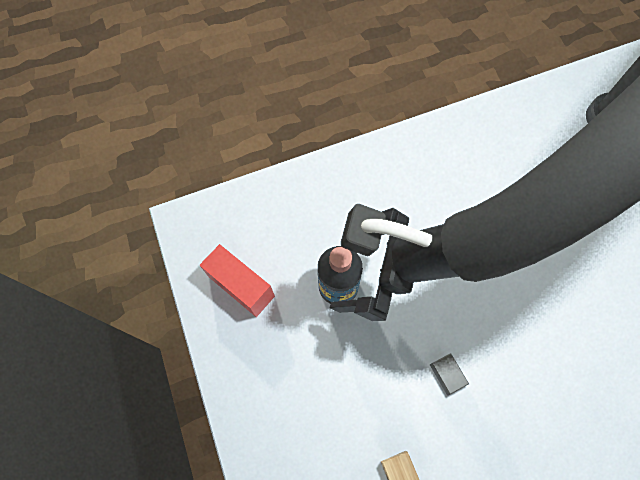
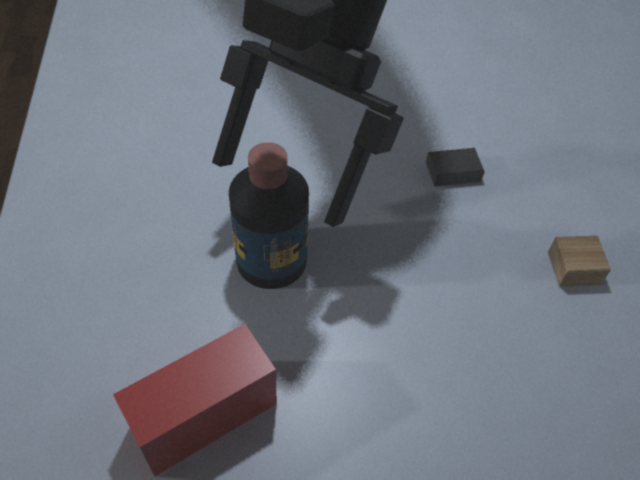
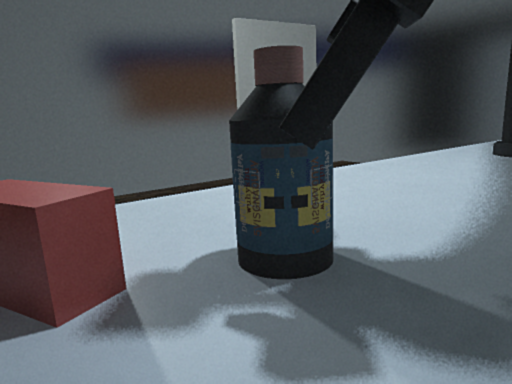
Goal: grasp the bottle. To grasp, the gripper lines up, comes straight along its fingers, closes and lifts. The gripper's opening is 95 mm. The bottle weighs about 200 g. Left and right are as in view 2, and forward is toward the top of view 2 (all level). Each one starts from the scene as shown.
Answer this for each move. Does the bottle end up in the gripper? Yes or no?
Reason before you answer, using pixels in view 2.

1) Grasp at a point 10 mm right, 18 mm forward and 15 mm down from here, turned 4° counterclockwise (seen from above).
Open fingertips: [239, 164] and [342, 211]
Their height above the table: 65 mm
Way in: clear.
The fingers overlap it by 16 mm from their tips.
They meet a corner or a slope.
That's too steep for friction to hold.
Answer: No

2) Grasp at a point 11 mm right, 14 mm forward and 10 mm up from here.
Open fingertips: [240, 144] and [343, 197]
Their height above the table: 90 mm
Way in: clear.
The fingers overlap it by 4 mm from their tips.
They meet a corner or a slope.
That's too steep for friction to hold.
Answer: No

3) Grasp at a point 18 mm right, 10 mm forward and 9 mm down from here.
Open fingertips: [251, 165] and [351, 217]
Their height above the table: 71 mm
Way in: clear.
The fingers overlap it by 16 mm from their tips.
They meet a corner or a slope.
That's too steep for friction to hold.
Answer: No

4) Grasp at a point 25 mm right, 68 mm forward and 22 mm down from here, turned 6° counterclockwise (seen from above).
Open fingertips: [260, 129] and [359, 168]
Their height above the table: 58 mm
Way in: clear.
Between the pads: nothing. They close 69 mm to the side of it.
Answer: No

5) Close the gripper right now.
Open fingertips: [226, 166] and [328, 219]
Their height above the table: 80 mm
Way in: clear.
The fingers overlap it by 24 mm from their tips.
Width at the pads: 59 mm
Once gripped, the pads press on it about 5° from head-on.
Weight: about 200 g
Center of mass: [270, 221]
The pads can hold that.
Answer: Yes

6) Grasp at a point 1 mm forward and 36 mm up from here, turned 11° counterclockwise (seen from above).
Open fingertips: [215, 139] and [336, 178]
Their height above the table: 116 mm
Way in: clear.
The fingers overlap it by 11 mm from their tips.
Width at the pads: 26 mm
Once gripped, the pads press on it about 10° from head-on.
Weight: about 200 g
Center of mass: [270, 221]
The pads can hold that.
Answer: Yes
